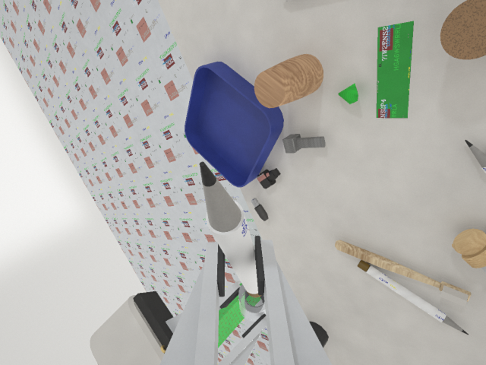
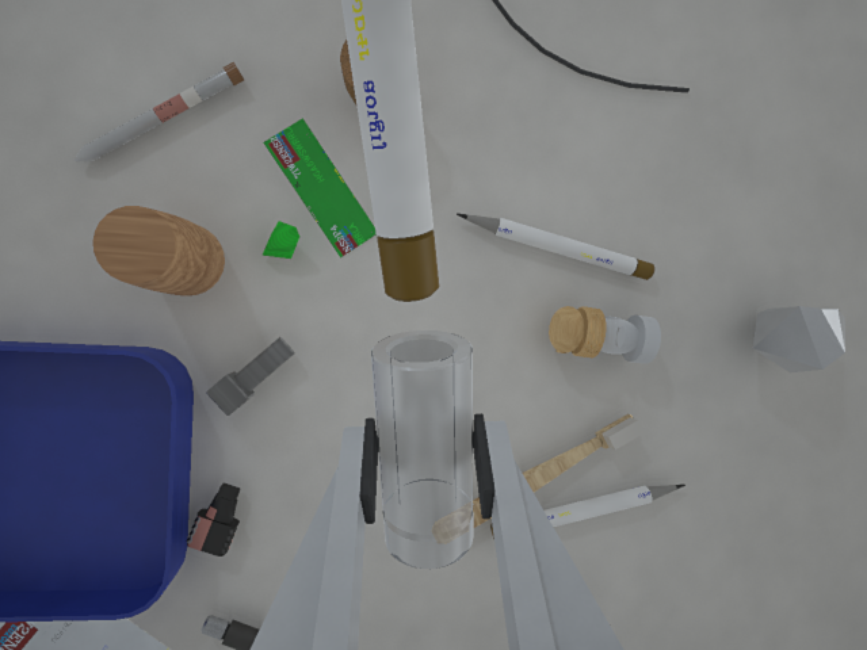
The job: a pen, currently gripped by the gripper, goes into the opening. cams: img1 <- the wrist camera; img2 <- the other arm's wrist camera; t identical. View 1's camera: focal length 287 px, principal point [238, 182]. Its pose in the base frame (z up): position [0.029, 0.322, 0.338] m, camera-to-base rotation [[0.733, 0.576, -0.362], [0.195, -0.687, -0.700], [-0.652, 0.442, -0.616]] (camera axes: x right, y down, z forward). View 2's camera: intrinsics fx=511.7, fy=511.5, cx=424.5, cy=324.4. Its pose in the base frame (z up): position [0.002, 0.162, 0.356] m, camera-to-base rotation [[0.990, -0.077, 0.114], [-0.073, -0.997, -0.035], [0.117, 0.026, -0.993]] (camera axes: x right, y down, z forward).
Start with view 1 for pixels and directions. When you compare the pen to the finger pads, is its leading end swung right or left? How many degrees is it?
right, 7°

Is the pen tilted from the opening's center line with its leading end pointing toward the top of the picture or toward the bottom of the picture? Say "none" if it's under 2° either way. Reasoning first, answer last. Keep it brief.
Leading end at [255, 288]
50 mm back along its center line: [246, 265]
If it were straight, that would be at [259, 264]
The difference has a component of 0.5 px toward the bottom of the picture
At about 2.34 px/mm, that's 0.5 / 2.34 = 0.2 mm
Its back end leans asin(0.2 / 50) = 0° that way
Answer: none

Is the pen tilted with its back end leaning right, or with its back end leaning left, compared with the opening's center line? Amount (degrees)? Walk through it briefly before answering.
Leading end at [255, 288]
50 mm back along its center line: [246, 265]
If it were straight, that would be at [259, 264]
The difference has a component of 13.9 px left
At about 2.32 px/mm, that's 13.9 / 2.32 = 6.0 mm
Its back end leans asin(6.0 / 50) = 7° that way, so its leading end points right
Answer: left, 7°

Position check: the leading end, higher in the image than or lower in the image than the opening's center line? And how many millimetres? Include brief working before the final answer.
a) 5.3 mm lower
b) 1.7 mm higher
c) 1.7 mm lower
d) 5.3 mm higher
Leading end at [255, 288], opening at [255, 294]
Gap along the axis ≈ 11.3 mm
Pushed straight in, it lands at [255, 291]
Its miss has a component of 2.9 px toward the top of the picture
Scale that way ≈ 1.73 px/mm
Offset = 2.9 / 1.73 = 1.7 mm
Answer: b

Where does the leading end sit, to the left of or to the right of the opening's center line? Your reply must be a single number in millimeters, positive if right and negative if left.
-0.2

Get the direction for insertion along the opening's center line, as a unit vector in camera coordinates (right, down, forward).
[0.02, 0.52, 0.86]

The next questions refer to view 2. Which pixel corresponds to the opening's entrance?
[421, 347]

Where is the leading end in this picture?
[412, 292]

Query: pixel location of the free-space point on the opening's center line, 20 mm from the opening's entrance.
[418, 250]

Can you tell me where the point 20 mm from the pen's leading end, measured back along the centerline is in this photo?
[399, 190]

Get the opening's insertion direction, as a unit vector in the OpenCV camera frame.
[0.03, 0.94, 0.34]

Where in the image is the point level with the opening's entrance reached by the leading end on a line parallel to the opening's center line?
[414, 346]
